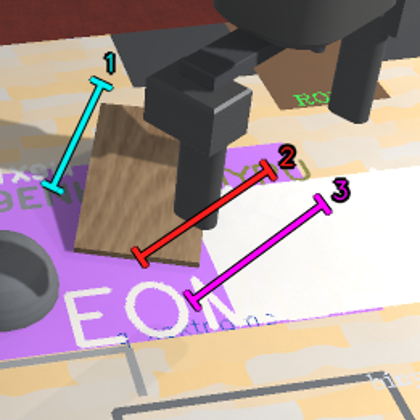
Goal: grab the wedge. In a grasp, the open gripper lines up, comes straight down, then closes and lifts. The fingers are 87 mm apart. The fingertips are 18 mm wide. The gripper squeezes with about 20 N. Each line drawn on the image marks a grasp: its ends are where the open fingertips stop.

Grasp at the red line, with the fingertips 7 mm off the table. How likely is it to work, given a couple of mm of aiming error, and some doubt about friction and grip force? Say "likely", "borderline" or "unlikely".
unlikely
